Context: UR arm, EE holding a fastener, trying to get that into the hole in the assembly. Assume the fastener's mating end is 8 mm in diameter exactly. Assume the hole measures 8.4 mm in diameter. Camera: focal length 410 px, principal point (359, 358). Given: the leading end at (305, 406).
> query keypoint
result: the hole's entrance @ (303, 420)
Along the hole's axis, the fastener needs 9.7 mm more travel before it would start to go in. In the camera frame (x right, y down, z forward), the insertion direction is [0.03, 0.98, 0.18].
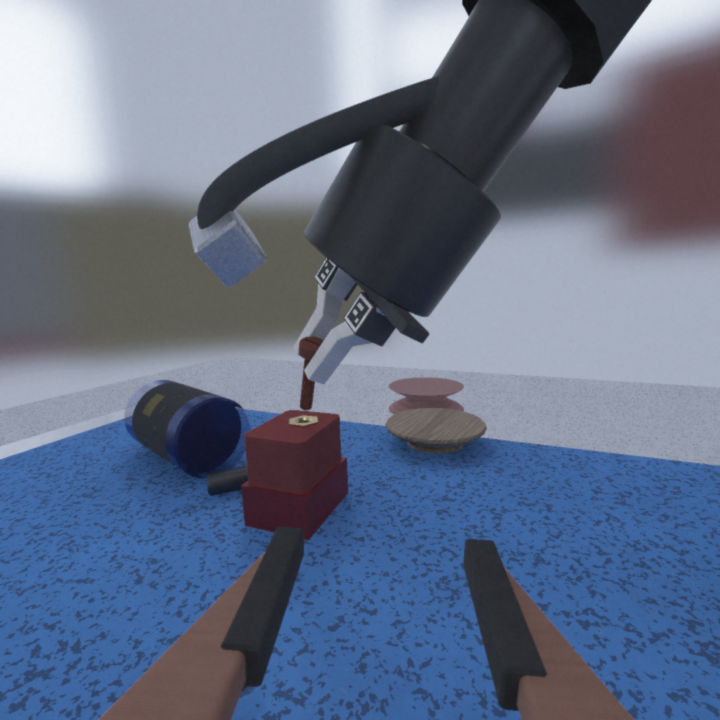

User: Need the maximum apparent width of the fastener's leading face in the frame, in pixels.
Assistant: 12
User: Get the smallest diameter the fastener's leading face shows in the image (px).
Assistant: 8
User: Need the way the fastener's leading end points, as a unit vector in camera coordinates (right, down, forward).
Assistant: [-0.15, 0.83, 0.53]
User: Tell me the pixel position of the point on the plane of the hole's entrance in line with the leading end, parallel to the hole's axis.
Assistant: (306, 421)
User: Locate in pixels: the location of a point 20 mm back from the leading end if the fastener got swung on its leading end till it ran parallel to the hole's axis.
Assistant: (304, 375)
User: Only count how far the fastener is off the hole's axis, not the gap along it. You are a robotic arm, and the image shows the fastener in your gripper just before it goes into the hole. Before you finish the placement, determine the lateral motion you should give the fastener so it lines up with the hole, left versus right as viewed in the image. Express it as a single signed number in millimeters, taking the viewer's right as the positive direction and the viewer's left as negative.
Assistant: -2.0 mm
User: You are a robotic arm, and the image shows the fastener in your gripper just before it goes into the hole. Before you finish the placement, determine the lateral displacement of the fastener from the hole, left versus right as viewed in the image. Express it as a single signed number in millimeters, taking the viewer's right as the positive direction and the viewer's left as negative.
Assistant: +2.0 mm
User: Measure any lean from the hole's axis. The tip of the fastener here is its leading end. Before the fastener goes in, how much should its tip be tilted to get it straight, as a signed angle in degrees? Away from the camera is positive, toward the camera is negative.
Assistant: -23.8°
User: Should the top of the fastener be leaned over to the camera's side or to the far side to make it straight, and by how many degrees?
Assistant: To the far side, 23.8 degrees.
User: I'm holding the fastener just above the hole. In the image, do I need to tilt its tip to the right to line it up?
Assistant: Yes
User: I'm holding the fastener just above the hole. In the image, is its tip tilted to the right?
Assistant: No
